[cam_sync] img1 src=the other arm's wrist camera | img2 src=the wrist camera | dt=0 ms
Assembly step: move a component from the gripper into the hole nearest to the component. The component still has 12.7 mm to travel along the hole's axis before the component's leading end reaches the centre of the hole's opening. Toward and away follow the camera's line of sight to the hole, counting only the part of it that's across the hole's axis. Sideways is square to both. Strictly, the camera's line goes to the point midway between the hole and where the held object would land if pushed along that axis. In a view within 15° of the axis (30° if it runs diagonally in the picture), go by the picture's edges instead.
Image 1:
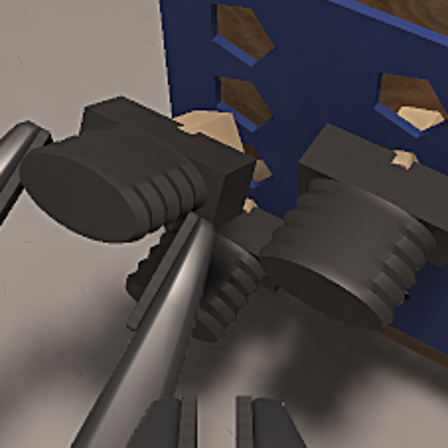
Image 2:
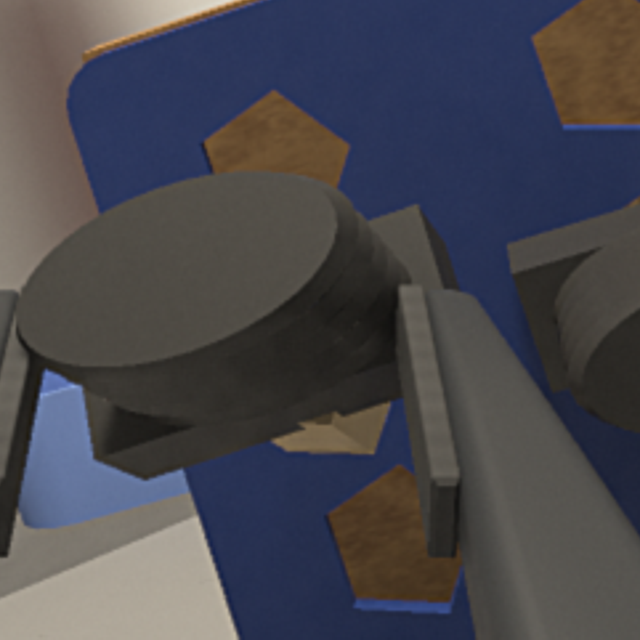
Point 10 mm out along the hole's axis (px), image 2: (330, 382)
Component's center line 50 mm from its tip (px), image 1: (88, 192)
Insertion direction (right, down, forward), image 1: [0.54, -0.64, 0.55]

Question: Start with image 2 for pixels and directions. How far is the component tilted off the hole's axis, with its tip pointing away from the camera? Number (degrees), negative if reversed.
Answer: 26
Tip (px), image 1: (216, 138)
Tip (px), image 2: (335, 391)
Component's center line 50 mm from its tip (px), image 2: (189, 279)
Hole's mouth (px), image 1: (241, 103)
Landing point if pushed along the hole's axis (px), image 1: (243, 105)
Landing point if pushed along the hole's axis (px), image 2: (343, 356)
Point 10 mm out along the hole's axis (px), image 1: (220, 128)
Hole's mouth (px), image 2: (337, 355)

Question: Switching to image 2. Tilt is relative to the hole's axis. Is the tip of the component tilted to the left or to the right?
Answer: The tip is tilted to the right.

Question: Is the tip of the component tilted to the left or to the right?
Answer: The tip is tilted to the right.

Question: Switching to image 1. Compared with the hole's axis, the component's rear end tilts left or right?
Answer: Left

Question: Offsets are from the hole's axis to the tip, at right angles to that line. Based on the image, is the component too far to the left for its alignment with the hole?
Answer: No
